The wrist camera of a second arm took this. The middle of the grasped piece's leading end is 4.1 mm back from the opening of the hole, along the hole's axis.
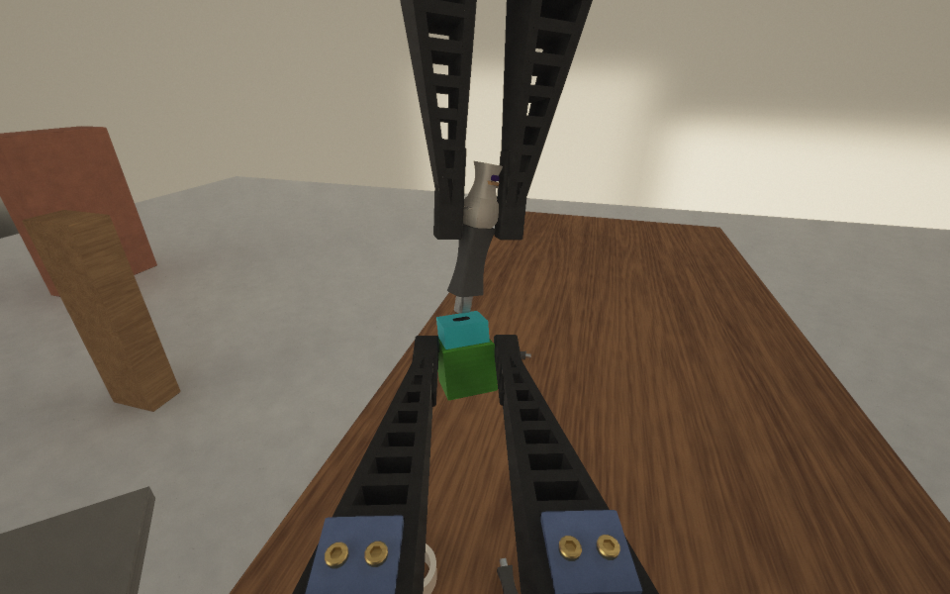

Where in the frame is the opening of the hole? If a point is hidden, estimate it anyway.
(461, 318)

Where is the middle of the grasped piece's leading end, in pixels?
(462, 311)

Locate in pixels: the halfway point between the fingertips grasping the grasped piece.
(478, 238)

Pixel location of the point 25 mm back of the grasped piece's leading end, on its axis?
(473, 248)

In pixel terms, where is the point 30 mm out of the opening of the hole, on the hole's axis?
(454, 243)

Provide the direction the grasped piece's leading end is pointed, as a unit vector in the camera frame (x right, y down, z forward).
[-0.18, 0.94, 0.29]

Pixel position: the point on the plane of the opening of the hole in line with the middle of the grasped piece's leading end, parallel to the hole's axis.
(463, 321)

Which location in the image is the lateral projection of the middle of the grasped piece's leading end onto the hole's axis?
(460, 308)

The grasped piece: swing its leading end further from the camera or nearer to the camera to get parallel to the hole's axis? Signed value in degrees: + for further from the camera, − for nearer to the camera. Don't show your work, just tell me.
-3

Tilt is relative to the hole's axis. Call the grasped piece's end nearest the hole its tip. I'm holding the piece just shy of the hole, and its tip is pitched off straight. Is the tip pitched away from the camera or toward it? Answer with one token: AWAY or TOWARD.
AWAY

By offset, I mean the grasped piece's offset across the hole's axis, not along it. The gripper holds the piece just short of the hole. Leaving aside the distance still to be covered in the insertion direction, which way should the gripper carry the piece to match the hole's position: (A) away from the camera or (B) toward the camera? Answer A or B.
A

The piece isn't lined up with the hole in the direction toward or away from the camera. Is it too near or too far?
Too near

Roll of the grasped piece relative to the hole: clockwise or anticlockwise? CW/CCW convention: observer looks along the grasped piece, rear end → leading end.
anticlockwise

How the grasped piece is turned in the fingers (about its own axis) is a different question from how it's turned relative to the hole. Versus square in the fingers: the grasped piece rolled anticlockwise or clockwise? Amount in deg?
Can't tell exactly from this view: probably between 12° anticlockwise and 40° anticlockwise. I'd look again from closer, or from another side.
